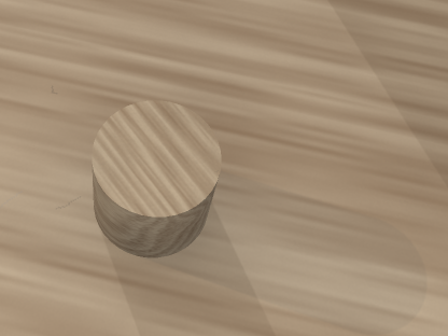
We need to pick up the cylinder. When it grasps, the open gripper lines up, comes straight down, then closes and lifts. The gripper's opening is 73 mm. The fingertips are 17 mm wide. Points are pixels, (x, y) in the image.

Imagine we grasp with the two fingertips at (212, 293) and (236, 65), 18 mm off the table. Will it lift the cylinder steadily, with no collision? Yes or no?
No
